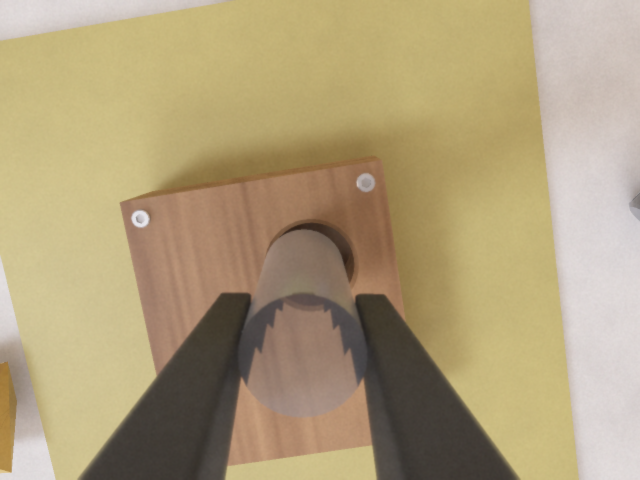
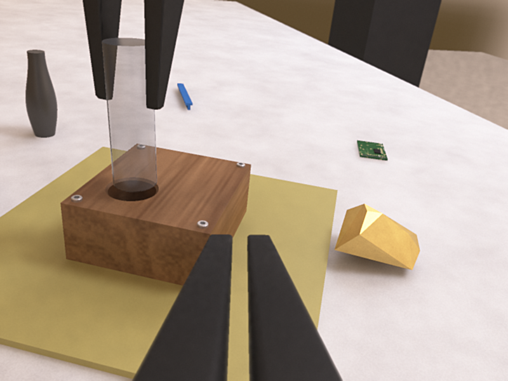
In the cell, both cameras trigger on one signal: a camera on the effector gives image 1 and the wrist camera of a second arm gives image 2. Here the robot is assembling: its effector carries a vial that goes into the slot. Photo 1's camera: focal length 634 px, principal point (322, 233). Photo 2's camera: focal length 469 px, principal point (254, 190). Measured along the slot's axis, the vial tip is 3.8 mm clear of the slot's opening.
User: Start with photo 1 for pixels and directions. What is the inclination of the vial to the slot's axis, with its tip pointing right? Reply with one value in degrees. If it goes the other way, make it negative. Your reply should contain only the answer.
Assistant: -2

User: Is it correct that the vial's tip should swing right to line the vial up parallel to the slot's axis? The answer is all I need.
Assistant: yes

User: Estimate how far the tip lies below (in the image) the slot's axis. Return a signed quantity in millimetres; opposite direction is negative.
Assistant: -0.2

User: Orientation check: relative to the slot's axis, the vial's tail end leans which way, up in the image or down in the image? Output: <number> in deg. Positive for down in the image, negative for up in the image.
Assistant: 0

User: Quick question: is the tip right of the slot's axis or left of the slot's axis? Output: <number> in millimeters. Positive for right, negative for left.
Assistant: -2.1
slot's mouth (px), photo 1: (311, 265)
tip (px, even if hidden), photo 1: (303, 267)
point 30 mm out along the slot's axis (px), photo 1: (308, 291)
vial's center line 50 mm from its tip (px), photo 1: (303, 319)
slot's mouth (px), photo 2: (132, 188)
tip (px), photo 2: (135, 183)
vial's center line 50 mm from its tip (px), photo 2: (130, 89)
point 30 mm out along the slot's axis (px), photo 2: (131, 135)
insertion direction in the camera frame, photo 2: [-0.10, 0.88, 0.46]
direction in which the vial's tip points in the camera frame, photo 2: [-0.06, 0.89, 0.44]
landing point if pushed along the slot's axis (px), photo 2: (135, 189)
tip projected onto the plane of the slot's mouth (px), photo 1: (304, 265)
